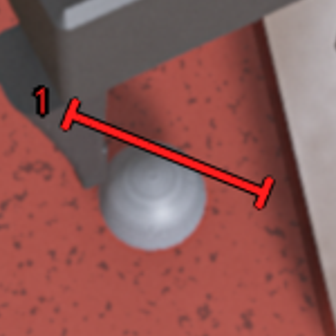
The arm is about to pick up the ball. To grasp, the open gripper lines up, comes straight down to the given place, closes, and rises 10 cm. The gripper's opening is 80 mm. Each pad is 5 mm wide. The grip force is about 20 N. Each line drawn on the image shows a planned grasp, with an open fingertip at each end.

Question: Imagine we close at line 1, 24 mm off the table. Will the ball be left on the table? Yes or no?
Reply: Yes
